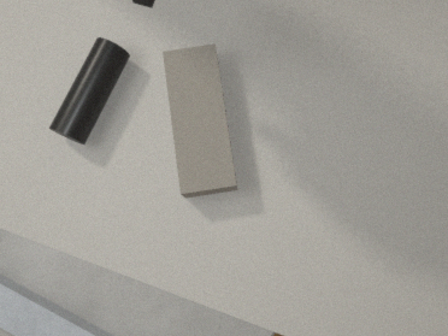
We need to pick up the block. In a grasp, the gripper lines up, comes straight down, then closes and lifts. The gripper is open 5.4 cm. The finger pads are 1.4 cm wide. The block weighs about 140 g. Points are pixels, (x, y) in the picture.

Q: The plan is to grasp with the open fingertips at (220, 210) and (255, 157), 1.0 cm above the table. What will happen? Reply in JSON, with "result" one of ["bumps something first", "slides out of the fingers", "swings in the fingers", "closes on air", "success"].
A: {"result": "slides out of the fingers"}
